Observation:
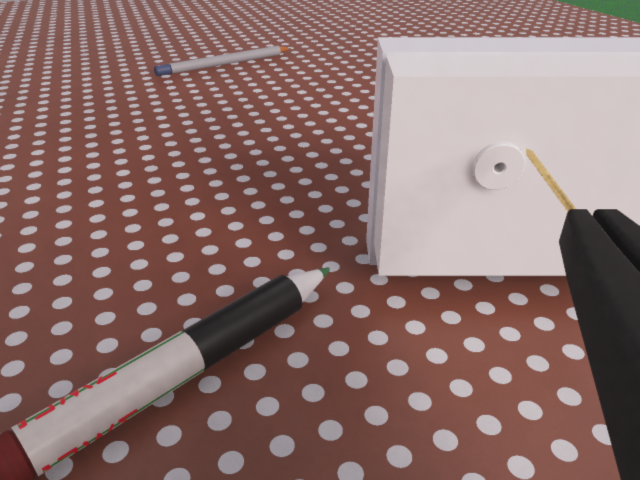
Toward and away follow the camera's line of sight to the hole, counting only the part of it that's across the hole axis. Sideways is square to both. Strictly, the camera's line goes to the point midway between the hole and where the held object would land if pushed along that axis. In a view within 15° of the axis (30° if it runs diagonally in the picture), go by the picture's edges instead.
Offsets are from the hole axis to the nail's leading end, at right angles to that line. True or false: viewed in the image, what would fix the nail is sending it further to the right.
False

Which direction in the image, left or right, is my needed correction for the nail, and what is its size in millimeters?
Left, 9.6 mm

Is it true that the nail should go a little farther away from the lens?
Yes

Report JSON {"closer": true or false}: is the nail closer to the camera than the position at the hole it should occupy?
{"closer": true}
